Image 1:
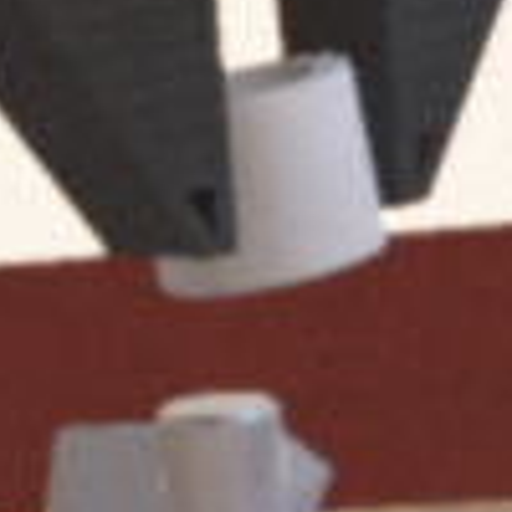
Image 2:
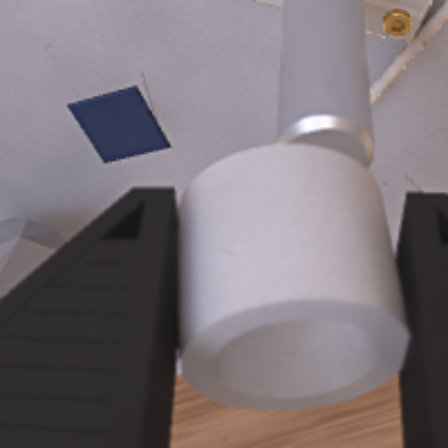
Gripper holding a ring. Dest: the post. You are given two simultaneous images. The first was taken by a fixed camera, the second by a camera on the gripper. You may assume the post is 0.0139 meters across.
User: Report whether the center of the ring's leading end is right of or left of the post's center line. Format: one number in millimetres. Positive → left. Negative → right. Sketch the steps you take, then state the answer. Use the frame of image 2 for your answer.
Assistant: Leading end at (280,213), post at (325,158)
Gap along the axis ≈ 15.1 mm
Pushed straight on, it lands at (283,128)
Its miss has a component of 42.5 px left
Scale that way ≈ 7.31 px/mm
Offset = 42.5 / 7.31 = 5.8 mm
Answer: 5.8

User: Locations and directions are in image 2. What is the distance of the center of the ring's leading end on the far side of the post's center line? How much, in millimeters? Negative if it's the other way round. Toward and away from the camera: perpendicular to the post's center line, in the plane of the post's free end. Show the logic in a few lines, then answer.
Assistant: Image 2: leading end at (280,213), post at (325,158)
Image 1: leading end at (273,263), post at (215,404)
Let g be the gap along the axis, d the offset away from image 2's camera, and s the offset to the right in image 2
s ≈ -5.8 mm
In image 2 it looks 6.6 mm out along the axis: 0.71 g + 0.71 d + 0.03 s = 6.6
In image 1 it looks 14.9 mm out along the axis: 0.98 g + 0.13 d - 0.14 s = 14.9
Solving: g = 15.1 mm, d = -5.6 mm
Answer: -5.6

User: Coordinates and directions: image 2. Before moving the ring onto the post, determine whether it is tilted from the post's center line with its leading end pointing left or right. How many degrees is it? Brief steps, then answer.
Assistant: Leading end at (280,213)
20 mm back along its center line: (296,357)
If it were straight, that would be at (276,353)
The difference has a component of 19.4 px right
At about 9.26 px/mm, that's 19.4 / 9.26 = 2.1 mm
Its back end leans asin(2.1 / 20) = 6° that way, so its leading end points left
Answer: left, 6°

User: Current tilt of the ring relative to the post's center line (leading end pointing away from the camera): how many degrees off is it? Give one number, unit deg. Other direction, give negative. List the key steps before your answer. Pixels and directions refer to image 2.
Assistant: If it were straight, the ring would be seen about 49° from end-on
It's seen about 52° from end-on
Its back end leans 52 - 49 = 3° away from the camera, so its leading end points towards the camera
Answer: -3
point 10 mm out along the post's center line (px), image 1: (206,316)
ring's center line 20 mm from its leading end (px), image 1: (236,90)
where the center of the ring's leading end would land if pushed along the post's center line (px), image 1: (287,396)

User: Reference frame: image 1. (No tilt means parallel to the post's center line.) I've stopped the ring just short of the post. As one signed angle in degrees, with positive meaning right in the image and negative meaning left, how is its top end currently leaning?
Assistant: -6°

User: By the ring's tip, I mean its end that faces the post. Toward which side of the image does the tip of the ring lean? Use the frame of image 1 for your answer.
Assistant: Right
